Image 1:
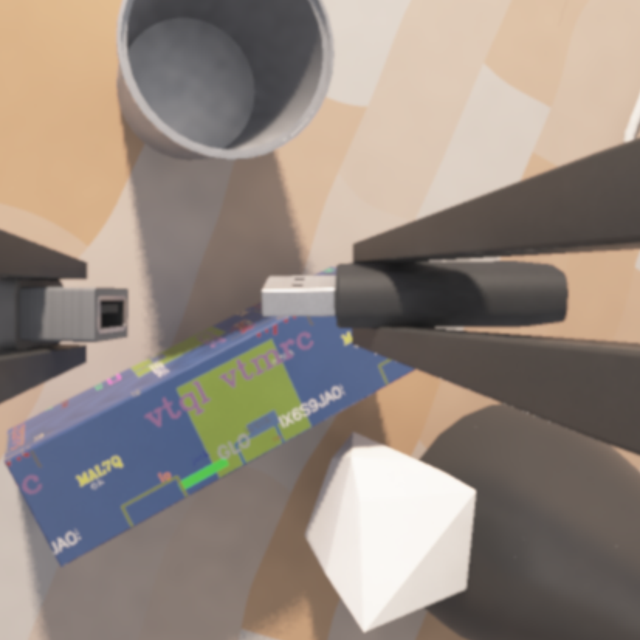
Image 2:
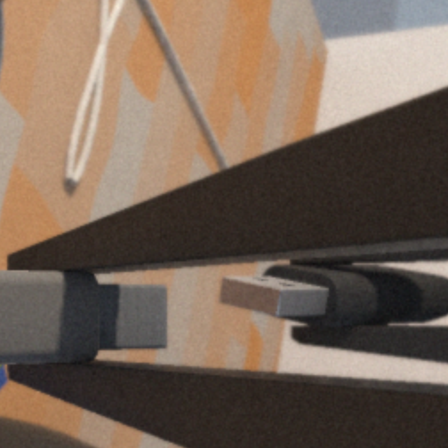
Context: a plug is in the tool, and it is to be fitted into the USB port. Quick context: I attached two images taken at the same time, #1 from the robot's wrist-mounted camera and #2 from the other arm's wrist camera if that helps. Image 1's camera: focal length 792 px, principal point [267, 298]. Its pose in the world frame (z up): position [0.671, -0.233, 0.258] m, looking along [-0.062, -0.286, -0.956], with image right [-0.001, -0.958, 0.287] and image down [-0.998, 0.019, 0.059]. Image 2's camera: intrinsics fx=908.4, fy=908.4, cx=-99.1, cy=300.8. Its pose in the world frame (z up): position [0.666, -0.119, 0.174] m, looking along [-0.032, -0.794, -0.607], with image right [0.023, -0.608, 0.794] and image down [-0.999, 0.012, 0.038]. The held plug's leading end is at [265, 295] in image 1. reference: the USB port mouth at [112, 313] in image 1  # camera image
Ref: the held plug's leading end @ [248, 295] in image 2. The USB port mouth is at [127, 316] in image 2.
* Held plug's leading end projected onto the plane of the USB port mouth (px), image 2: [120, 294]
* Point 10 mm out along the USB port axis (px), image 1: [168, 314]
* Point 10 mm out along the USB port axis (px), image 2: [178, 316]

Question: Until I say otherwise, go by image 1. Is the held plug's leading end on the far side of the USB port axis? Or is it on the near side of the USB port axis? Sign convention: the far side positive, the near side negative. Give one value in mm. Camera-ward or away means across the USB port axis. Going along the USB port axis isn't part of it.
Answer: +1.4

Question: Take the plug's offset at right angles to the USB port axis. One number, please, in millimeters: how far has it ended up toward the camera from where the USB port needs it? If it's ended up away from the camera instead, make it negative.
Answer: -1.4 mm

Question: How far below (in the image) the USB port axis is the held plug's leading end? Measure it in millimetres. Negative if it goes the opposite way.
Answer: -3.4

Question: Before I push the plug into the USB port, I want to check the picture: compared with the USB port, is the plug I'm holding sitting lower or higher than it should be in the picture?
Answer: higher

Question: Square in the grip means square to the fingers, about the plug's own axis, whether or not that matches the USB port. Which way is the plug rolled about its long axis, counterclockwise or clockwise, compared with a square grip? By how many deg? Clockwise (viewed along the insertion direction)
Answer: 12° counterclockwise
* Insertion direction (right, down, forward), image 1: [-0.99, -0.01, 0.16]
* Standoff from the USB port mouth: 26.6 mm

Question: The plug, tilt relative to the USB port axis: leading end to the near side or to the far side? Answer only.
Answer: Near side

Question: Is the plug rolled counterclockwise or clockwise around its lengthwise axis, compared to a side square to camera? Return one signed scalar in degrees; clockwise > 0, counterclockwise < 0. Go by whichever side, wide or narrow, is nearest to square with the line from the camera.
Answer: -12
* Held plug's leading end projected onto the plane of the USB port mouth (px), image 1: [115, 294]

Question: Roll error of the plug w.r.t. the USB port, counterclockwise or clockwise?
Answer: Counterclockwise
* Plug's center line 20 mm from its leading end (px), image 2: [326, 294]

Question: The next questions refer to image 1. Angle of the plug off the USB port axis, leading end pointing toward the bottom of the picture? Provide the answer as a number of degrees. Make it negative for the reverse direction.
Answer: +1

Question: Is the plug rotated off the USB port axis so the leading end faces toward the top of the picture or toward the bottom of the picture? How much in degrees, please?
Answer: 1° down

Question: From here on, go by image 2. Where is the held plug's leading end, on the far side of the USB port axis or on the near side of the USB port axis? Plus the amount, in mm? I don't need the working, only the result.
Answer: 1.5 mm to the far side

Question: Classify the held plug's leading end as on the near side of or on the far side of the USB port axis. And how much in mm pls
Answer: 1.5 mm to the far side
